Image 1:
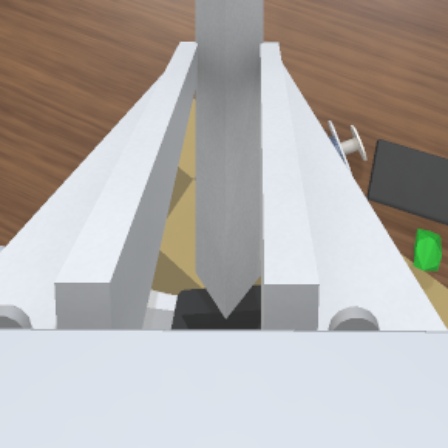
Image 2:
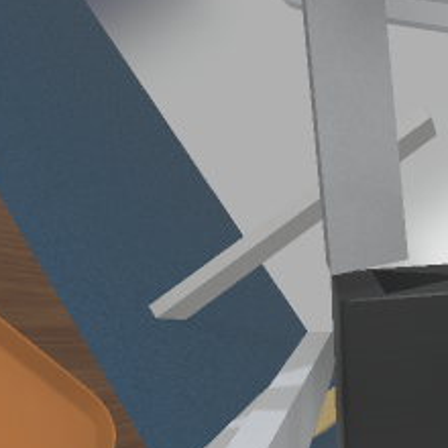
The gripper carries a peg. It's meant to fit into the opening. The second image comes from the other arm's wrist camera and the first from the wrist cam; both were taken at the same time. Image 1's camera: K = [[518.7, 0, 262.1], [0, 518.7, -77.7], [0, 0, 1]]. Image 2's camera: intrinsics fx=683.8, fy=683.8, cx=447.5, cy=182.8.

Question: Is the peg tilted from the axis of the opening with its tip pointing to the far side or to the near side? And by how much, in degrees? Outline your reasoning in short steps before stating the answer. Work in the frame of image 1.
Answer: If it were straight, the peg would be seen about 50° from end-on
It's seen about 53° from end-on
Its tail end leans 53 - 50 = 3° to the far side, so its tip points to the near side
So: Near side, 3°
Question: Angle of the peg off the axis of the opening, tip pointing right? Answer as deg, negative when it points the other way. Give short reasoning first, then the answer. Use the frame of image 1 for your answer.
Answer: Tip at x=228, y=287
50 mm back along its center line: x=228, y=98
If it were straight, that would be at x=214, y=102
The difference has a component of 13.7 px right
At about 3.94 px/mm, that's 13.7 / 3.94 = 3.5 mm
Its tail end leans asin(3.5 / 50) = 4° that way, so its tip points left
So: -4
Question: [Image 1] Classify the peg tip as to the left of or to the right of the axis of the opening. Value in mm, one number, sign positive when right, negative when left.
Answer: 2.0
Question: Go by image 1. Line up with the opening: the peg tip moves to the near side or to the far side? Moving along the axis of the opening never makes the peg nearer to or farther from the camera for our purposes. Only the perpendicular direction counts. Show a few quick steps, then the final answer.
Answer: Image 1: tip at x=228, y=287, opening at x=223, y=334
Image 2: tip at x=355, y=265, opening at x=410, y=279
Let g be the gap along the axis, d the offset away from image 1's camera, and s the offset to the right in image 1
s ≈ 2.0 mm
In image 1 it looks 9.5 mm out along the axis: 0.73 g + 0.68 d - 0.01 s = 9.5
In image 2 it looks 3.0 mm out along the axis: 0.98 g - 0.06 d + 0.2 s = 3.0
Solving: g = 3.3 mm, d = 10.5 mm
So: Near side
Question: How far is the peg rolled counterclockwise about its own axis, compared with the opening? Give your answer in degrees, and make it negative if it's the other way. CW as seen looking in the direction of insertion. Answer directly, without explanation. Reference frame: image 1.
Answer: 0
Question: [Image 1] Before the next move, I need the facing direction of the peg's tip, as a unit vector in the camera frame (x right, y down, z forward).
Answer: [0.00, 1.00, 0.03]
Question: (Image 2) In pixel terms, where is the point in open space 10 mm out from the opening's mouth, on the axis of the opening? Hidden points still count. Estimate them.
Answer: x=408, y=229
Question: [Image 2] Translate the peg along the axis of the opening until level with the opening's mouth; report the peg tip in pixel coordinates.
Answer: x=356, y=282
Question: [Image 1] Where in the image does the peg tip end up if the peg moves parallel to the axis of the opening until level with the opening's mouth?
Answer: x=229, y=298
